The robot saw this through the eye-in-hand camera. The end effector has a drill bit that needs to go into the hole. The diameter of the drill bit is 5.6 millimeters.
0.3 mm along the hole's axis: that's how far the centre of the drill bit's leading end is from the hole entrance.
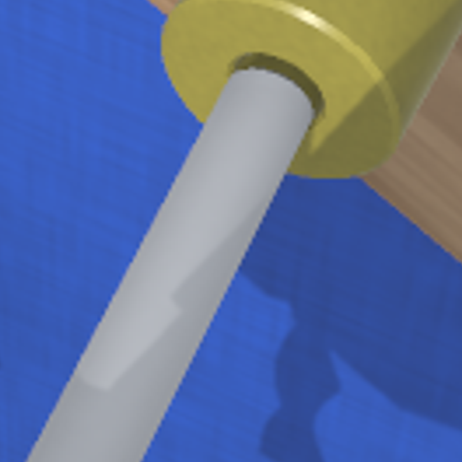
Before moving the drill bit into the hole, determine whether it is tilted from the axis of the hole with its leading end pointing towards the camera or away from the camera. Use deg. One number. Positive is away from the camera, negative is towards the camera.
-0.9
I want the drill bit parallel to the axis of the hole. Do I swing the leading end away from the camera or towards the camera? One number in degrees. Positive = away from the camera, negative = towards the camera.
+0.9
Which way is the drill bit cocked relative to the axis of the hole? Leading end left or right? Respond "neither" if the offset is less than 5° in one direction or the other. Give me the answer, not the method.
neither
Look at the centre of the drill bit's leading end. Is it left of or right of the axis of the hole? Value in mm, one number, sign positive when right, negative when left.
-0.1
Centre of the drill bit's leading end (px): [273, 93]
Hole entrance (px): [275, 91]
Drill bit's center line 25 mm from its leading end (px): [102, 426]
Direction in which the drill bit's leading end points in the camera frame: [0.44, -0.74, 0.51]
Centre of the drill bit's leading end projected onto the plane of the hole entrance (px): [275, 90]
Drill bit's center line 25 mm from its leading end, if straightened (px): [82, 411]
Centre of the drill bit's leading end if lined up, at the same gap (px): [273, 95]
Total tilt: 3.2°
